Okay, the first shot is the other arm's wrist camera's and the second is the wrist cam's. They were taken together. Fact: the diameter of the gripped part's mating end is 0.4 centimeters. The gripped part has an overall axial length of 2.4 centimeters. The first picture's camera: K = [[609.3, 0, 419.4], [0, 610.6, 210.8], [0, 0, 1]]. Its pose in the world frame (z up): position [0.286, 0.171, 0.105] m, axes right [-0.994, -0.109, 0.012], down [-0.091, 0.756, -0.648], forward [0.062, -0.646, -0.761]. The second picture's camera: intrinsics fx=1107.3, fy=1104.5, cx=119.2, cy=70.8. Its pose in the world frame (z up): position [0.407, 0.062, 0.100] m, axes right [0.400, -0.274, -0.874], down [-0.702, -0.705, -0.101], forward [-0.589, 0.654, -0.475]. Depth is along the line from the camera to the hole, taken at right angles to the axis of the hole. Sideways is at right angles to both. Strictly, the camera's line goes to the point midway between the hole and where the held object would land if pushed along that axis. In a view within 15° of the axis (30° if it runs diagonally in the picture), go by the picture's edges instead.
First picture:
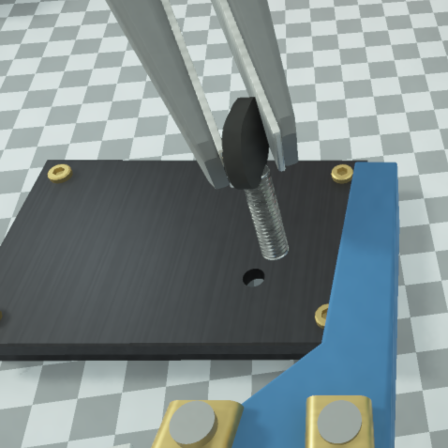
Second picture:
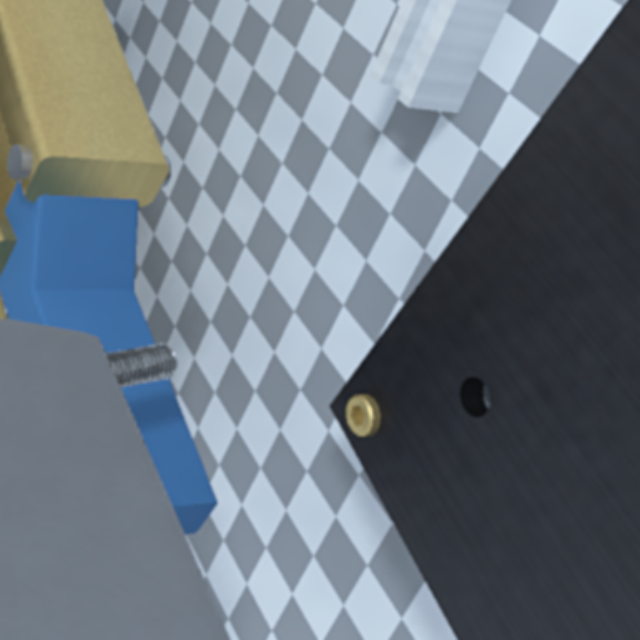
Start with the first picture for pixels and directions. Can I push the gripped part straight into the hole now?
No. Swing the gripped part's rear end 11 deg towards the camera, pivoting on its tip. Move the gripped part 4.7 mm left and 18.2 mm away from the camera. Then slide it straight in.
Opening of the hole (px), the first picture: [253, 277]
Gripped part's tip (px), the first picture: [275, 251]
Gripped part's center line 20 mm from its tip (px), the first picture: [245, 135]
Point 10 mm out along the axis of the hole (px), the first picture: [243, 247]
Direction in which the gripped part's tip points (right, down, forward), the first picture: [0.05, 0.78, 0.62]
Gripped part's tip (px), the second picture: [166, 360]
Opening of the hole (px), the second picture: [474, 397]
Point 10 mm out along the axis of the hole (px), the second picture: [406, 400]
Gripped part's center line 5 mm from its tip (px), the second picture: [132, 366]
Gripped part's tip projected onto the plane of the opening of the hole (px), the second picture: [361, 355]
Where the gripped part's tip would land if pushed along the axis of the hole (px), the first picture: [301, 345]
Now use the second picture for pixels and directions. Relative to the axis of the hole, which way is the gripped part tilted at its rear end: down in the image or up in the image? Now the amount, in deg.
Down, 7 deg
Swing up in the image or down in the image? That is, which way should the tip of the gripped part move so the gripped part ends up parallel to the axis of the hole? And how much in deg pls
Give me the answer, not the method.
Down, 7 deg
